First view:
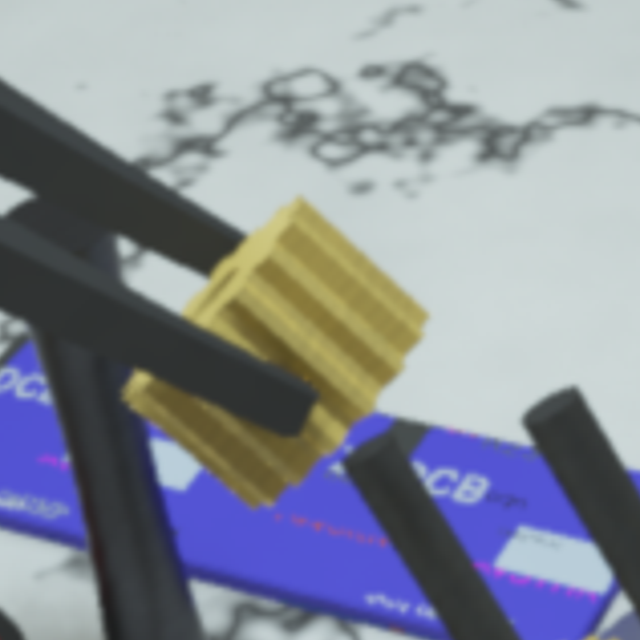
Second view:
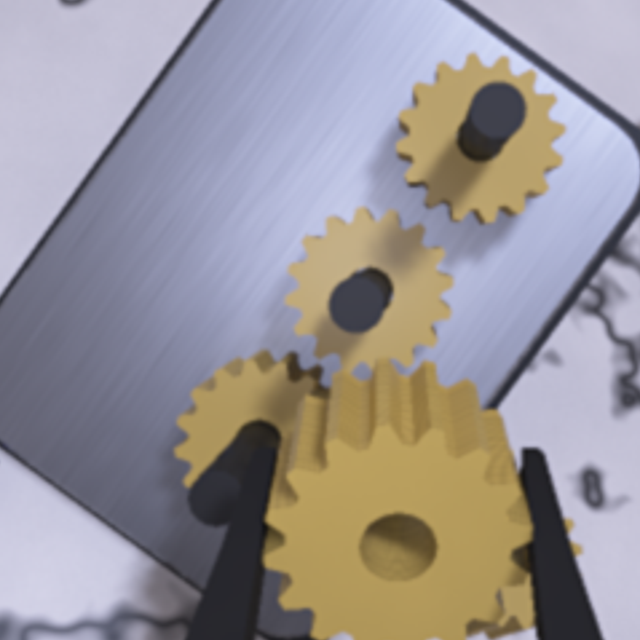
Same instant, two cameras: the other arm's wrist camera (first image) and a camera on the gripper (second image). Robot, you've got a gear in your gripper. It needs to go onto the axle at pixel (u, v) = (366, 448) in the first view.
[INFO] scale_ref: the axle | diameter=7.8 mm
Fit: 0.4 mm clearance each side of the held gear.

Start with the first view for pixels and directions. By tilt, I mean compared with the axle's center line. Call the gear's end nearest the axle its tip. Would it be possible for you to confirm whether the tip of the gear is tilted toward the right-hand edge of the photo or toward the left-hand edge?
It is tilted toward the right-hand edge.

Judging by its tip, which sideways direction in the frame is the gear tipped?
Right

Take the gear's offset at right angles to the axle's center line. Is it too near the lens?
Yes
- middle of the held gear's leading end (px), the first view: (339, 409)
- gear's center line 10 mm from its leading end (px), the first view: (272, 350)
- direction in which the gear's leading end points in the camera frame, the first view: [0.72, 0.64, 0.26]
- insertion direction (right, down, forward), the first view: [0.51, 0.80, 0.31]
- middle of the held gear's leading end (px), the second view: (396, 466)
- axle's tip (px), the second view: (215, 498)
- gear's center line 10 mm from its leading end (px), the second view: (397, 506)
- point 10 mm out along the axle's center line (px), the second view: (201, 517)
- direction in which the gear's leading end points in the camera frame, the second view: [-0.02, -0.29, 0.96]
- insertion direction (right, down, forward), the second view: [0.01, -0.02, 1.00]
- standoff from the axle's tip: 13 mm
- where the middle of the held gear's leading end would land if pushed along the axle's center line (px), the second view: (397, 447)
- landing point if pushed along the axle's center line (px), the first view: (397, 501)

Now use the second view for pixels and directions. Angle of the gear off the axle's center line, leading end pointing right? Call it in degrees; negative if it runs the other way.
-2

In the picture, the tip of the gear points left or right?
left
